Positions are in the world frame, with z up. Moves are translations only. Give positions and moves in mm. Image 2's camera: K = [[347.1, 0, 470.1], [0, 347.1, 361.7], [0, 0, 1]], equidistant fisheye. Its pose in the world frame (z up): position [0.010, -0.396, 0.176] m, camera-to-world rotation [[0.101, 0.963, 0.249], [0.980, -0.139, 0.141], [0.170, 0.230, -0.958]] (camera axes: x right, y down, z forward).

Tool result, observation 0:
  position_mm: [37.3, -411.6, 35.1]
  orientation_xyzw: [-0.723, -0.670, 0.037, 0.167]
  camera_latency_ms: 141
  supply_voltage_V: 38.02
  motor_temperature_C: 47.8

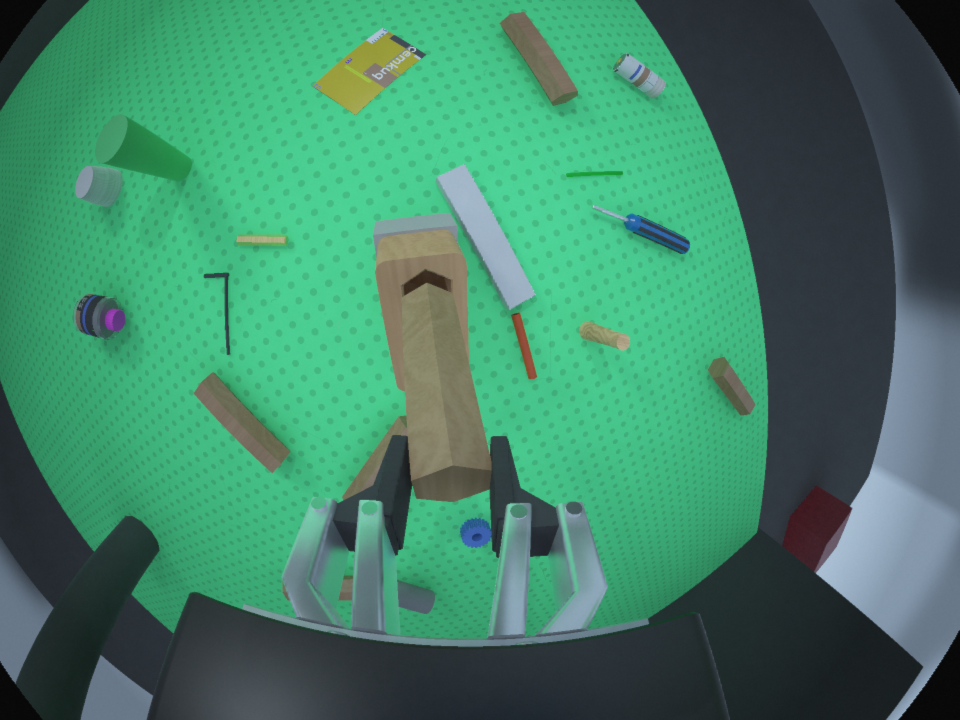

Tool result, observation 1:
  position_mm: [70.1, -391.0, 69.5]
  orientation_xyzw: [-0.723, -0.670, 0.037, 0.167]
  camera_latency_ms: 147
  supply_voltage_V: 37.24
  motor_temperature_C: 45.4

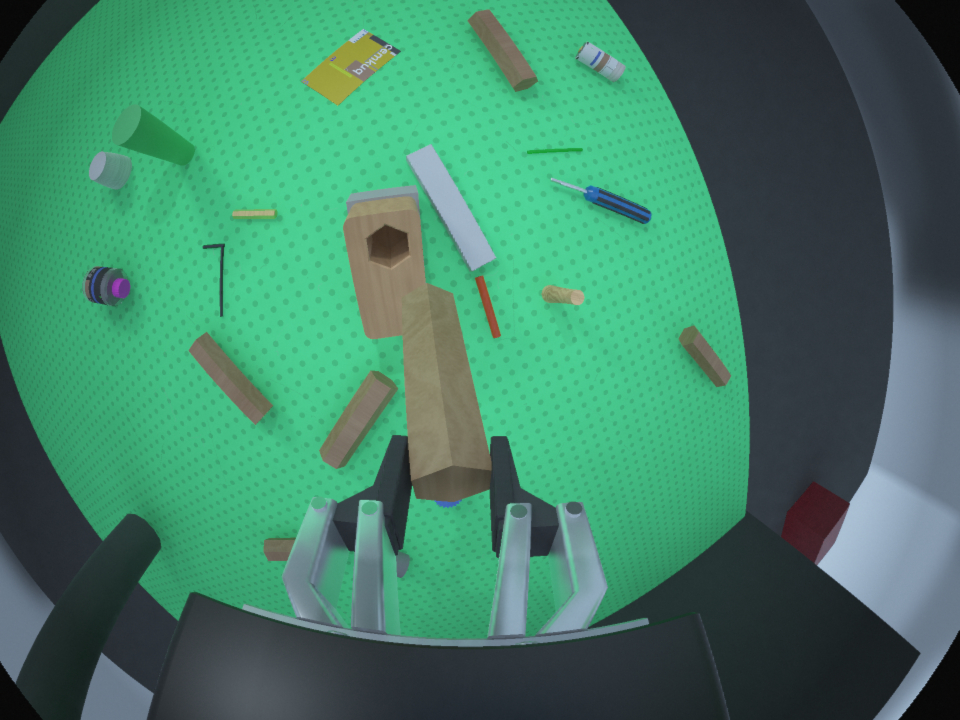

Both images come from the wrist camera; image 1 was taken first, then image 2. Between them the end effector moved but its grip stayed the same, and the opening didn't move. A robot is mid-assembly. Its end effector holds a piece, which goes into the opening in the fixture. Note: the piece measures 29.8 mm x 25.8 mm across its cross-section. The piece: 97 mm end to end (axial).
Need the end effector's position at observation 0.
[37.3, -411.6, 35.1]

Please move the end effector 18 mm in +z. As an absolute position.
[70.1, -391.0, 87.5]

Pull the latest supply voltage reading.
37.24 V
